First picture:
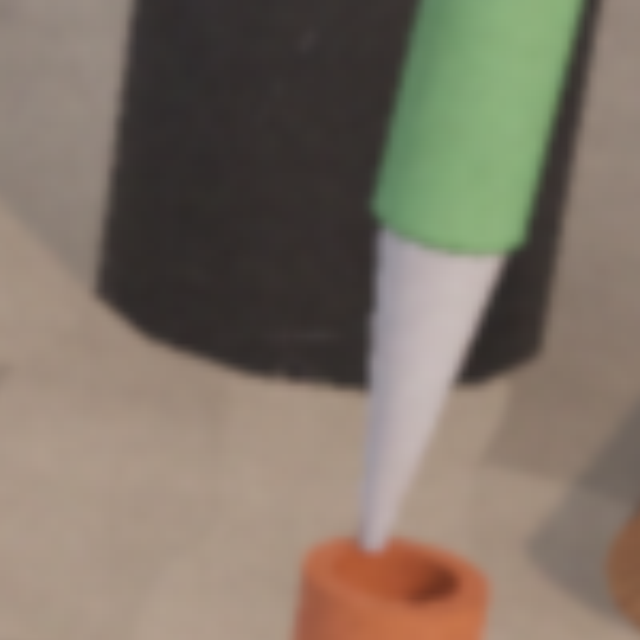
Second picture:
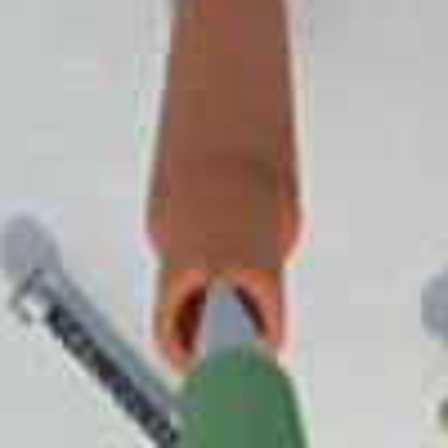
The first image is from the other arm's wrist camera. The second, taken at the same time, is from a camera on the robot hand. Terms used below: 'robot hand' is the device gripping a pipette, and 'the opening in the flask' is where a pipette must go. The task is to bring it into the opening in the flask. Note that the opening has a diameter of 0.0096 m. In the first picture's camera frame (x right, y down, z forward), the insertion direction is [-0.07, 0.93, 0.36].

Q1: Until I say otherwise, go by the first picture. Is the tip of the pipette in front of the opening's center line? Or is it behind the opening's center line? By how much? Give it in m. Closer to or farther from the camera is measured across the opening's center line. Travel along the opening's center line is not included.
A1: 0.0041 m behind
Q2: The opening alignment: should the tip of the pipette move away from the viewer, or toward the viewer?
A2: toward
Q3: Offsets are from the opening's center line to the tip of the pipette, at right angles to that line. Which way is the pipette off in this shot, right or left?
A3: It's off to the left.
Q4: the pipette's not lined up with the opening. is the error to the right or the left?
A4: to the left
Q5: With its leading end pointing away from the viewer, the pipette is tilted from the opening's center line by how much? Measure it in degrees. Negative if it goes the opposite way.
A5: -1
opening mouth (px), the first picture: (396, 575)
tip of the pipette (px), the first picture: (370, 545)
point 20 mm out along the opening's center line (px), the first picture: (436, 326)
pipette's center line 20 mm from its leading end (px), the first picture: (428, 300)
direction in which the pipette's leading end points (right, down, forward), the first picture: [-0.14, 0.92, 0.35]
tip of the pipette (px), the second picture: (218, 284)
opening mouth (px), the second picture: (219, 325)
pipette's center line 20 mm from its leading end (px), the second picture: (232, 371)
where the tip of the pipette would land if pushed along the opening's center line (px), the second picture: (218, 283)
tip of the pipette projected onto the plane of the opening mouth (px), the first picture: (369, 548)
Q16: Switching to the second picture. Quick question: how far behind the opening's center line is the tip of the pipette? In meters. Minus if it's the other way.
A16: -0.0047
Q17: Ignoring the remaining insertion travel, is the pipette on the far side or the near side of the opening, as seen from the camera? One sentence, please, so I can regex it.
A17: It is on the near side.
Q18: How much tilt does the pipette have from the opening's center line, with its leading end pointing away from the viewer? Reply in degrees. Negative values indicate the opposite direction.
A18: -1
